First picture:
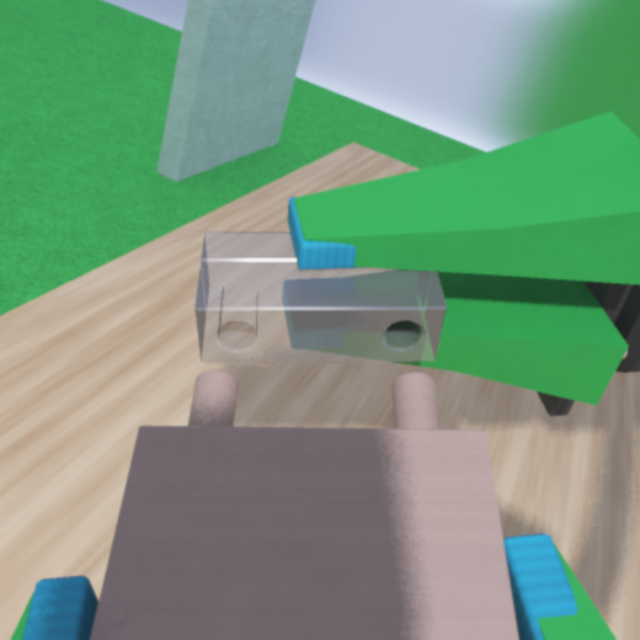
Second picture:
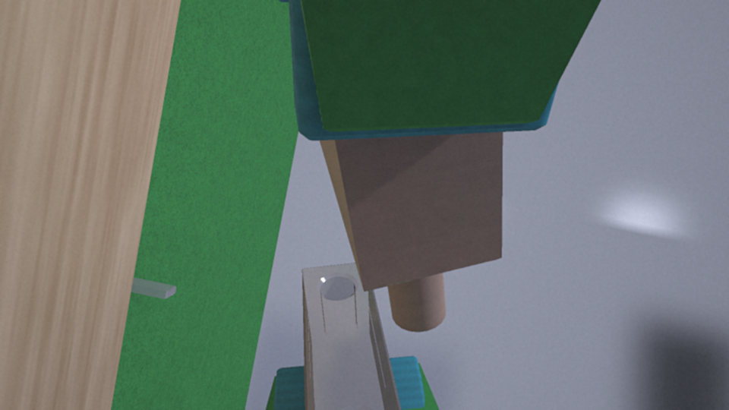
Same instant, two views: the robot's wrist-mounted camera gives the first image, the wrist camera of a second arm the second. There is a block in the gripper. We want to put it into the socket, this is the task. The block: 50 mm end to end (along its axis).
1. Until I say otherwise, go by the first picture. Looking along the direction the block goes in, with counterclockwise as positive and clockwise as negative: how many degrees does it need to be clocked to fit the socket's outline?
-3°
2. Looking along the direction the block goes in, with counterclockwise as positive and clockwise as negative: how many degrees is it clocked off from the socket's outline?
3°
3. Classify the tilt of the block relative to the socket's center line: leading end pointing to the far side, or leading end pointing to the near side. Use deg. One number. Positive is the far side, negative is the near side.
-6
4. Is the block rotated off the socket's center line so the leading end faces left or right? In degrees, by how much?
right, 4 degrees
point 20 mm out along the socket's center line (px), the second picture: [338, 254]
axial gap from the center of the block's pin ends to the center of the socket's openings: 18.2 mm
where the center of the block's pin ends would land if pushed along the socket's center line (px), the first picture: [310, 303]
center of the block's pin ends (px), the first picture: [315, 381]
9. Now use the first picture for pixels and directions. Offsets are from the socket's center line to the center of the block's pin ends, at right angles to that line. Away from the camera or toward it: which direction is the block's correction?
Away from the camera.
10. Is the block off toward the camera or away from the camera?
toward the camera
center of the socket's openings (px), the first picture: [320, 337]
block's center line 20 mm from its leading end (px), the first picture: [311, 500]
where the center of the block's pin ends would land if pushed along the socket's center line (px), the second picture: [389, 330]
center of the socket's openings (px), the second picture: [345, 346]
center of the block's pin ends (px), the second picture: [389, 249]
